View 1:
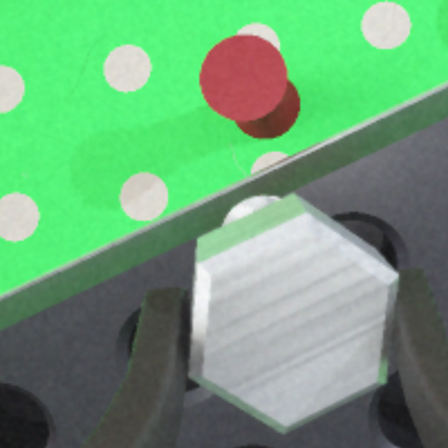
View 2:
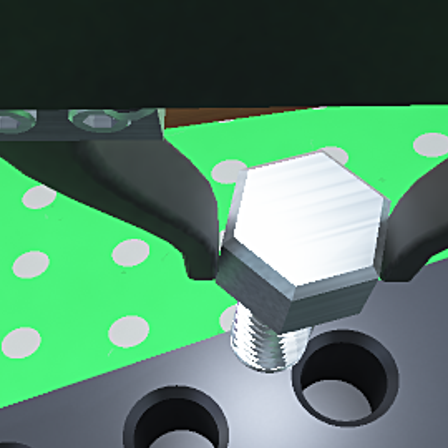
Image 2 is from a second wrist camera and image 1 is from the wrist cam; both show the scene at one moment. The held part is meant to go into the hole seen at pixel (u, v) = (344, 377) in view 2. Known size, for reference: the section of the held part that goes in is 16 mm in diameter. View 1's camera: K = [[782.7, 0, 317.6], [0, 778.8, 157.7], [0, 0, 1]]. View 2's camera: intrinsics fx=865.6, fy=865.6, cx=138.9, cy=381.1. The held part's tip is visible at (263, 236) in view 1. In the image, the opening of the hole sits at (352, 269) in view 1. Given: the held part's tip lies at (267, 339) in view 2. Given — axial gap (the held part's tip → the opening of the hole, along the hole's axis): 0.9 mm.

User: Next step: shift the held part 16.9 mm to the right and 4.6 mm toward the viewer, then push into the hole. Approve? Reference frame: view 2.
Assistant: Not yet. Tilt the held part's back end 6° to the left, pivoting on its tip. Then make that move, and push it straight in.
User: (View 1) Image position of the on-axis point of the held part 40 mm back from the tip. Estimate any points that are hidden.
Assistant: (289, 311)
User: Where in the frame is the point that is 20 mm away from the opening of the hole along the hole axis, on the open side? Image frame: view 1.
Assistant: (364, 305)
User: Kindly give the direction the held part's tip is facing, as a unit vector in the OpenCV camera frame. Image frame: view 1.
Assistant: [-0.16, -0.15, 0.98]
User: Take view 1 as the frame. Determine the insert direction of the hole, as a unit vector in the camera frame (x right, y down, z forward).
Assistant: [-0.05, -0.15, 0.99]
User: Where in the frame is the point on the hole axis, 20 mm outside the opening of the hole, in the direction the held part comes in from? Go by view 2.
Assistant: (358, 335)
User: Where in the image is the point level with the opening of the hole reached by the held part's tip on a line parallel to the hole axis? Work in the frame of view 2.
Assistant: (266, 341)
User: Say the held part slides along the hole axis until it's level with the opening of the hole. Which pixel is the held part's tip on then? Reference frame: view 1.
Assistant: (263, 235)
